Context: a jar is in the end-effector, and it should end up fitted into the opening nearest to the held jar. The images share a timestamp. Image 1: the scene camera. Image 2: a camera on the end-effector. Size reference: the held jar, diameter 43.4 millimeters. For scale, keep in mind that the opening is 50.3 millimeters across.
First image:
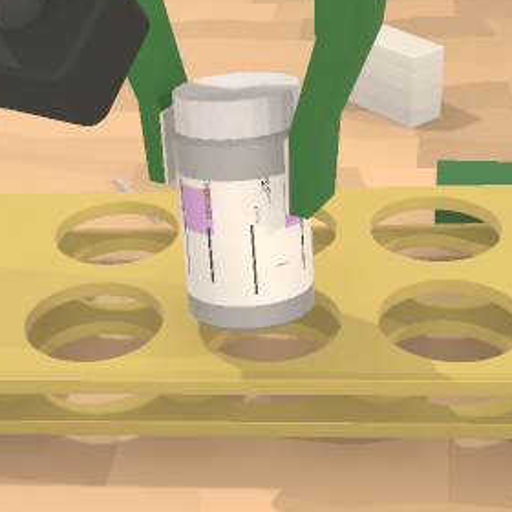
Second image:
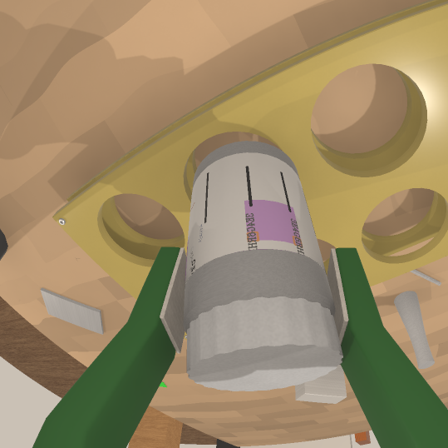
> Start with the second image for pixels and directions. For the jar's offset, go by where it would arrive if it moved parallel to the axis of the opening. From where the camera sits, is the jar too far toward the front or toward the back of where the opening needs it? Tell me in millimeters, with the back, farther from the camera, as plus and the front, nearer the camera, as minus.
-5.5 mm
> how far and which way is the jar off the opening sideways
2.9 mm right
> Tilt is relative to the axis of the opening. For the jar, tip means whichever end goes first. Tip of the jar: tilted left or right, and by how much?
Left by 9°
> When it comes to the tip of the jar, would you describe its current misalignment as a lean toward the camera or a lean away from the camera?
Toward
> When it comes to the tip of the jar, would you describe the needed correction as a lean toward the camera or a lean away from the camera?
Away
